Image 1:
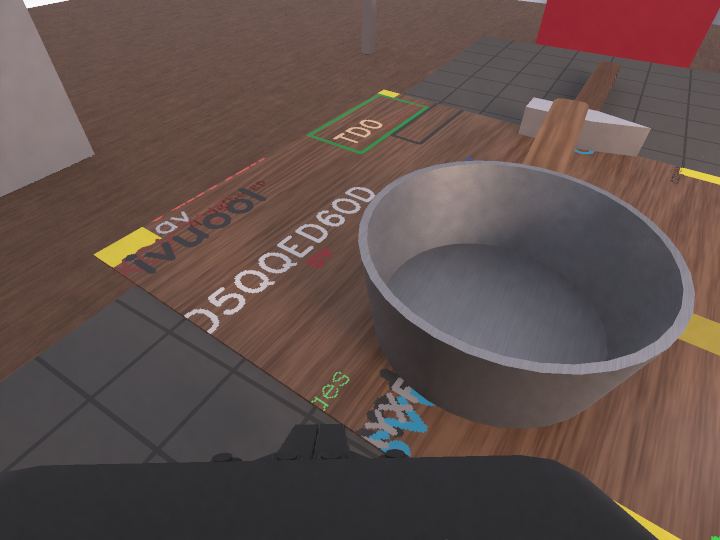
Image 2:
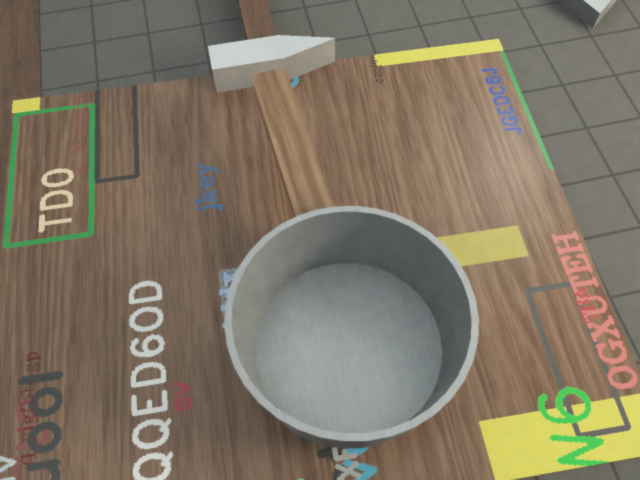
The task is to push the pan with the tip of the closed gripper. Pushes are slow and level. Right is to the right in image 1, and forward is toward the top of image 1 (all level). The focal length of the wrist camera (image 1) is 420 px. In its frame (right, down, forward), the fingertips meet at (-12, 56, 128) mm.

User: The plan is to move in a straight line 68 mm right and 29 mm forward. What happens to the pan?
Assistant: It slides, and turns counterclockwise by about 15° (seen from above).
